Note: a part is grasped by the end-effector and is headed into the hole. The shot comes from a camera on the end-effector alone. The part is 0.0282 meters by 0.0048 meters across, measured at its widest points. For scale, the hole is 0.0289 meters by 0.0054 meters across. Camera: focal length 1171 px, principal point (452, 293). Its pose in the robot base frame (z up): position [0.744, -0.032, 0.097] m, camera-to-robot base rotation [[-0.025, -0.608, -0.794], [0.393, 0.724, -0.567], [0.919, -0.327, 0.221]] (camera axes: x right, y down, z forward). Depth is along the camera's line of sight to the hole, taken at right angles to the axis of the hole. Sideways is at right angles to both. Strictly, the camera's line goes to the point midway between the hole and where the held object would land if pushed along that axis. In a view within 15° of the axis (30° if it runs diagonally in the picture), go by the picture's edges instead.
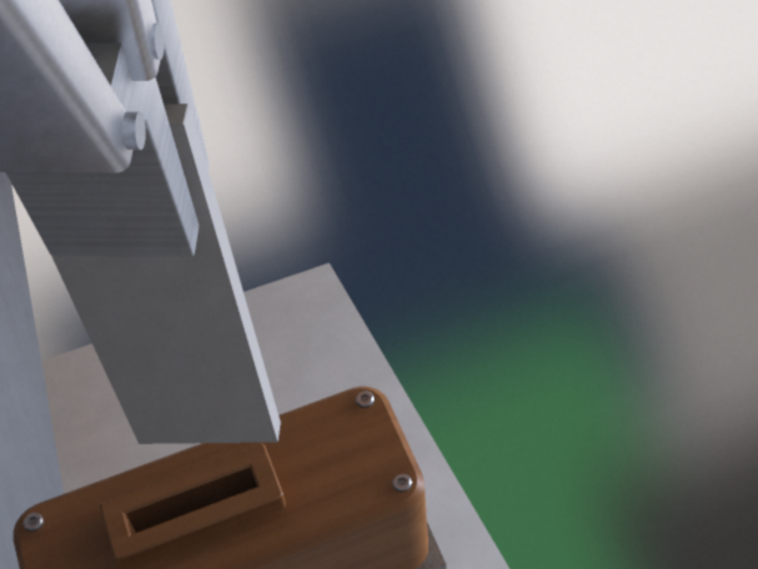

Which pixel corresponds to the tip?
(210, 433)

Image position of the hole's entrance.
(191, 499)

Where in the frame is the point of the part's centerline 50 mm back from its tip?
(149, 272)

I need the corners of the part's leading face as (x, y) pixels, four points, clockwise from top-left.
(143, 424), (280, 422), (278, 442), (139, 444)

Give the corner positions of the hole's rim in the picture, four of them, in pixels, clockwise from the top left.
(124, 512), (249, 465), (257, 485), (130, 533)

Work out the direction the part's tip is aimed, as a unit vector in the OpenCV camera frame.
[0.05, 0.64, 0.77]

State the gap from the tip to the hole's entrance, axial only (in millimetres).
29 mm

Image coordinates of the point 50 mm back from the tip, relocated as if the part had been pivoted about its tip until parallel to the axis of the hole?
(156, 289)

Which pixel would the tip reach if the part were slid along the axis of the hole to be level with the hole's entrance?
(233, 495)

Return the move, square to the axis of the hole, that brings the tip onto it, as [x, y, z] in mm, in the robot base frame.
[0.1, -2.9, -8.8]

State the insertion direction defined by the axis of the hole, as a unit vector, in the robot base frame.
[-1.00, -0.04, 0.00]

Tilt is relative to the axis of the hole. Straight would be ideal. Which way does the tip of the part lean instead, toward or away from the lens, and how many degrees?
Toward the lens, 4.7°

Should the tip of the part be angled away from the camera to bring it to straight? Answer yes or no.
yes

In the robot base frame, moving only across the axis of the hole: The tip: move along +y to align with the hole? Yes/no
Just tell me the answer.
no

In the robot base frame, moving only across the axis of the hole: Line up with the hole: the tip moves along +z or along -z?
-z

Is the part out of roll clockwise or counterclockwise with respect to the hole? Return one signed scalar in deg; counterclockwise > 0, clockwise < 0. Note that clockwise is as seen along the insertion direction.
-23.8

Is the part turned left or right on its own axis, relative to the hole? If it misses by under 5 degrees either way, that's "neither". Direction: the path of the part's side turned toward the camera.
left
